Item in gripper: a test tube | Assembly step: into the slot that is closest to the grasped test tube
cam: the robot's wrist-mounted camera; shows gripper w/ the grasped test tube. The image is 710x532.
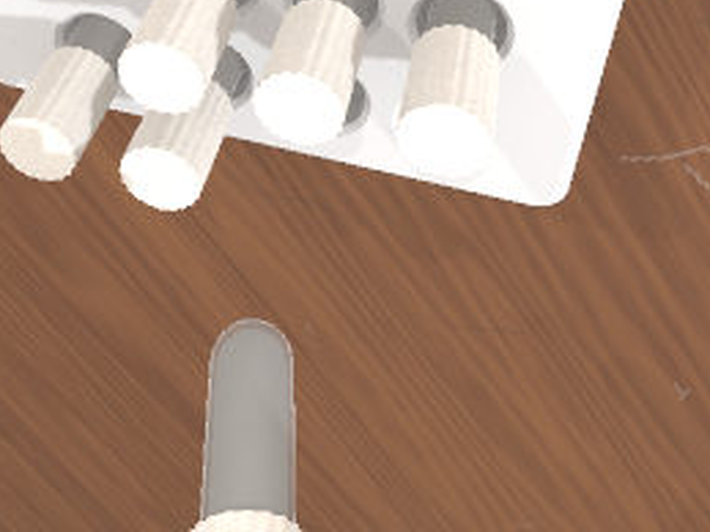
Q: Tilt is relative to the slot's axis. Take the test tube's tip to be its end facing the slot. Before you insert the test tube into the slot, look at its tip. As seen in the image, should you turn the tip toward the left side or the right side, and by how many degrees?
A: The right side, 14 degrees
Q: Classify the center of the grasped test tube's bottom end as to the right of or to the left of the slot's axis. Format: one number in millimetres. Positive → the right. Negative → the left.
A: 0.1
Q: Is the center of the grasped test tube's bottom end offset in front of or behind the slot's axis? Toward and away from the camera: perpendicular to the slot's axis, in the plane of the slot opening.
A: In front
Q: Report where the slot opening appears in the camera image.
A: (322, 99)
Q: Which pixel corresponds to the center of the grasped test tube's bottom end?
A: (252, 328)
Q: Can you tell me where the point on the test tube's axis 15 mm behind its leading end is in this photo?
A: (249, 468)
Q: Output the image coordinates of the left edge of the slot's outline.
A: (282, 86)
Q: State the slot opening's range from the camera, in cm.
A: 14.8 cm
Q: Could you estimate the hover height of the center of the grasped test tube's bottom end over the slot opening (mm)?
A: 38.9 mm
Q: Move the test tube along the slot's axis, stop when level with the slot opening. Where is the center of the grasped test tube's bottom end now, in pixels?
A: (326, 88)
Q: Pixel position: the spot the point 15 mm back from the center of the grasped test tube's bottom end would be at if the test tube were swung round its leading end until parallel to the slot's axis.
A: (211, 463)
